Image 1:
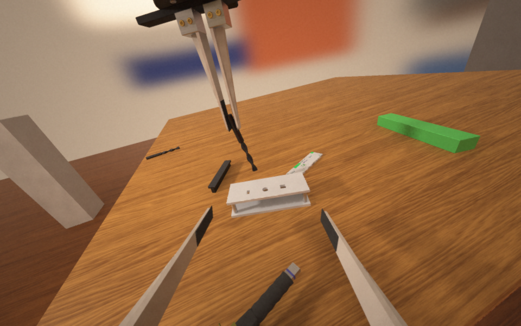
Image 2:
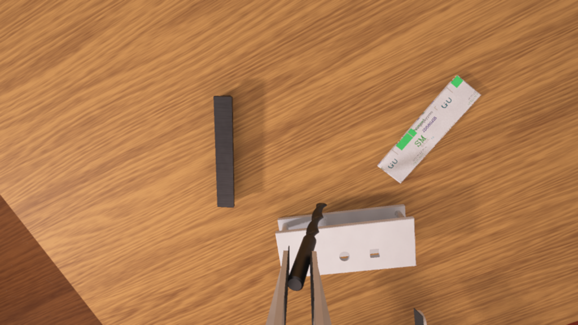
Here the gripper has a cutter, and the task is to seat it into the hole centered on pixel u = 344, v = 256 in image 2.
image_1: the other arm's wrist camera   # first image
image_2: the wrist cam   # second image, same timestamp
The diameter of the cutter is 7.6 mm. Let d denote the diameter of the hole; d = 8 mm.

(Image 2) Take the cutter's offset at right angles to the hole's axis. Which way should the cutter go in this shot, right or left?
It should go right.
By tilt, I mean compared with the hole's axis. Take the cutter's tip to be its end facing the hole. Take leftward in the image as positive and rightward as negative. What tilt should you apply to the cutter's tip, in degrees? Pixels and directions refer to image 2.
11°
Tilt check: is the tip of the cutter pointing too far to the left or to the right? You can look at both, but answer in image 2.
right
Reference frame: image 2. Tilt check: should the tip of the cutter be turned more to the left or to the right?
left
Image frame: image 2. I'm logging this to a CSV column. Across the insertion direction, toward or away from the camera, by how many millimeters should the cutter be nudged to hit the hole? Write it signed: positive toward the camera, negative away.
-44.2
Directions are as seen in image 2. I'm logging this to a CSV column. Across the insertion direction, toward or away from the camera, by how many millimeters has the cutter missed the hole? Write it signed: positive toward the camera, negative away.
44.2
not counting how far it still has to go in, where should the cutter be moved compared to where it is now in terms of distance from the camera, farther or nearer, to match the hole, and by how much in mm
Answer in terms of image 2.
farther, 44.2 mm
